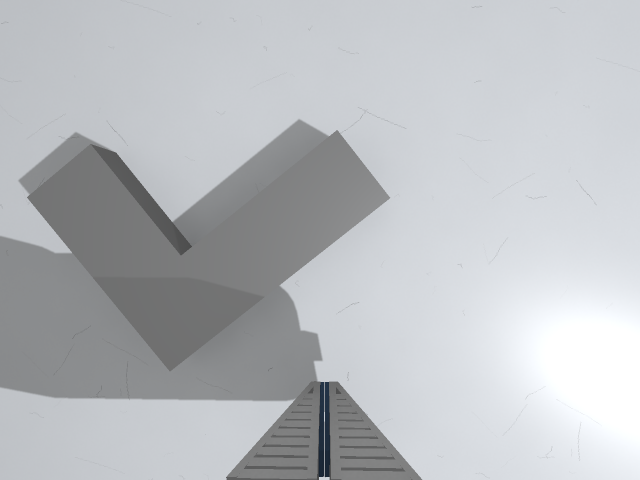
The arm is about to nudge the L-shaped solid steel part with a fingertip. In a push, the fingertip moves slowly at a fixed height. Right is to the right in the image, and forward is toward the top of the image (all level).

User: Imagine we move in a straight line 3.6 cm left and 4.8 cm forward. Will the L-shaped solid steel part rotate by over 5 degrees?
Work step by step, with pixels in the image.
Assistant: The push goes from (324, 393) to (226, 265).
In the image, it goes mostly up.
The center of mass is at (209, 243).
The push's line passes through the center of mass.
Pushing up, through the center of mass, slides it with almost no turn.
Answer: No.
